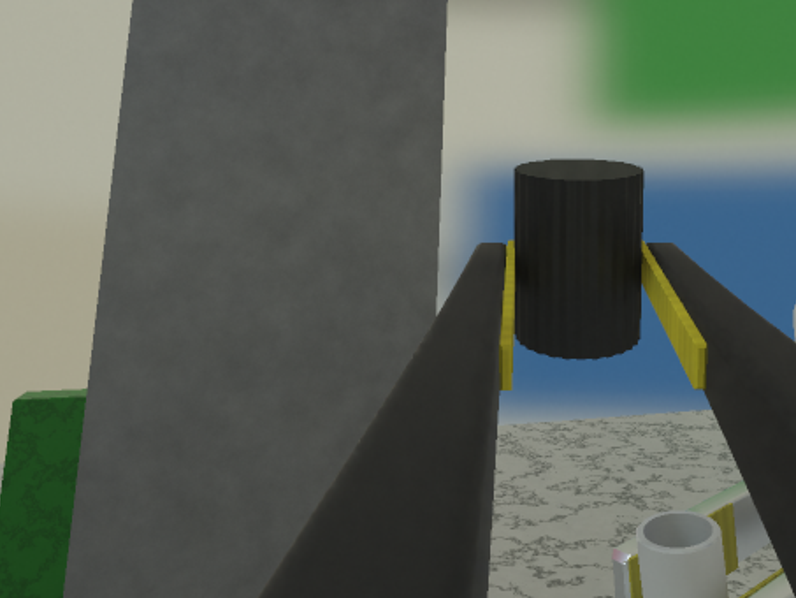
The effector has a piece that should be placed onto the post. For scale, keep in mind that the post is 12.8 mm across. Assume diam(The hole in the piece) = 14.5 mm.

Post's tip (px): (677, 529)
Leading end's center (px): (577, 333)
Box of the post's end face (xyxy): [635, 509, 720, 552]
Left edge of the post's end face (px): (635, 532)
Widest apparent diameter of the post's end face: 85 px
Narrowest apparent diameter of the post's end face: 42 px
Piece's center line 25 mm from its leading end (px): (578, 171)
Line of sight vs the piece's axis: 68°
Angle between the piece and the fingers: 90°
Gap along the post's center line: 30.9 mm
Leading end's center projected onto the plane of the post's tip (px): (599, 539)
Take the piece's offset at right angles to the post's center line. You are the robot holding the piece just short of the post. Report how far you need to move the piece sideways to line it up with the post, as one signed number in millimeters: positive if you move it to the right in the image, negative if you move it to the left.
+11.8 mm
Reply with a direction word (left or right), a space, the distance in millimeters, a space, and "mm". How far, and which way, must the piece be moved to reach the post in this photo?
right 11.8 mm
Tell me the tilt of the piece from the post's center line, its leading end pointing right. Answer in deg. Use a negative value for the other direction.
-7
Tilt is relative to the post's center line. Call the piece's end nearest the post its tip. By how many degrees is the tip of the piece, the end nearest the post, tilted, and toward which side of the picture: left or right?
7° to the left
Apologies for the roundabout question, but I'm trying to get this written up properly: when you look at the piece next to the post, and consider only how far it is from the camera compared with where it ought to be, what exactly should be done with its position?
Move it farther from the camera
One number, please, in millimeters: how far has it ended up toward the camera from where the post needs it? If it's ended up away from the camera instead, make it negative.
+1.2 mm
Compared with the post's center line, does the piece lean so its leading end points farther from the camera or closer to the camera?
Farther
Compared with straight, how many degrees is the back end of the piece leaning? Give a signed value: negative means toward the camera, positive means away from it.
-9°
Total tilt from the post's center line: 11°
